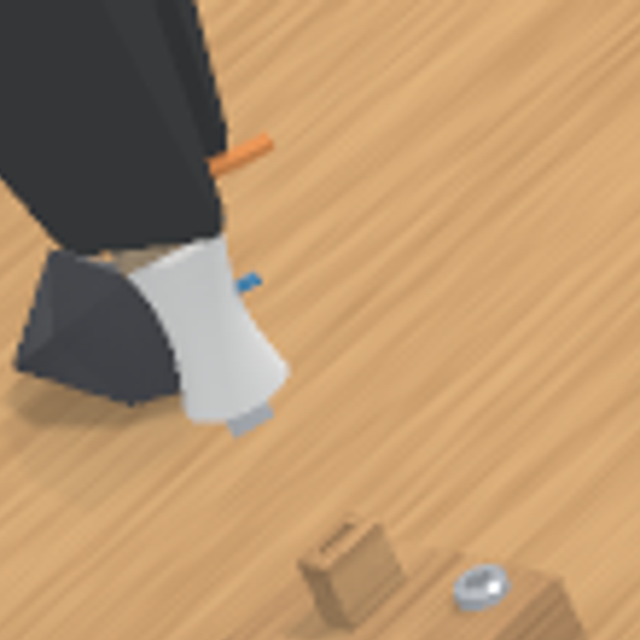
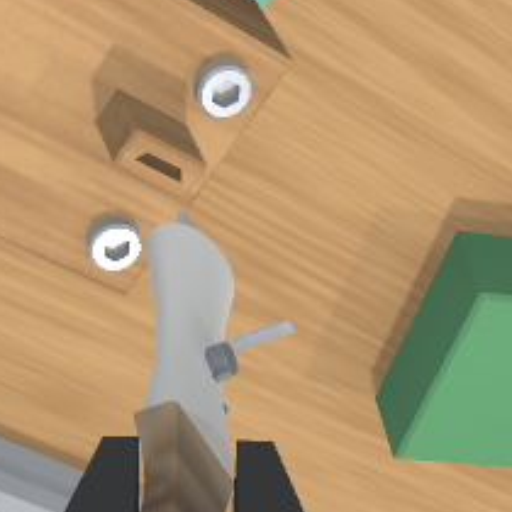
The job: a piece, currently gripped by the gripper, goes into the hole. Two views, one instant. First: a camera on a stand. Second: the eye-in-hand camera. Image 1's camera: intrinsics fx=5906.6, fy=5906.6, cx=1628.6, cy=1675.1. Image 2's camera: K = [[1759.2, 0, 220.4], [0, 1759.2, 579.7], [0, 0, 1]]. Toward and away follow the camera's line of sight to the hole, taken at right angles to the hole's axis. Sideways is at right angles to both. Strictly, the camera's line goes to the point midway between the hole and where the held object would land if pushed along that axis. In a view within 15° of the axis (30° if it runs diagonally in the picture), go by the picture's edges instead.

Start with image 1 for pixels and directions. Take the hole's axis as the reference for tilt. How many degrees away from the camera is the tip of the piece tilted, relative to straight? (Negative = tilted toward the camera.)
17°
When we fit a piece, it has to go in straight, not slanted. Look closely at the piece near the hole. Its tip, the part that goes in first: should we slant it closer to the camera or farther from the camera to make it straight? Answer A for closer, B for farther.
A
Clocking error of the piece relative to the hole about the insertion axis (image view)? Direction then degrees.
CW 27 deg
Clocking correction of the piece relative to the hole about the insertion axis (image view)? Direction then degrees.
CCW 27 deg
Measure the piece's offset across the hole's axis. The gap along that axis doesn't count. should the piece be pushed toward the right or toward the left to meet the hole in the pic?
toward the right
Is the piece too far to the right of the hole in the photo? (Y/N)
N
